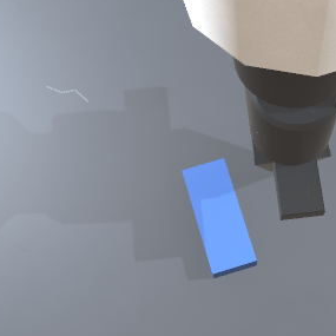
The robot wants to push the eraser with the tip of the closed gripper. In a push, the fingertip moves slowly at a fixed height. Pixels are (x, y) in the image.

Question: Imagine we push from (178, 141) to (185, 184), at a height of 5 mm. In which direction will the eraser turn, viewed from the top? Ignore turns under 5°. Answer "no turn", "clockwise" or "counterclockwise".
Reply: counterclockwise

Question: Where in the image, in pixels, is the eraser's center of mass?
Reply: (219, 217)

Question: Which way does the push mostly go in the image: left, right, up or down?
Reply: down
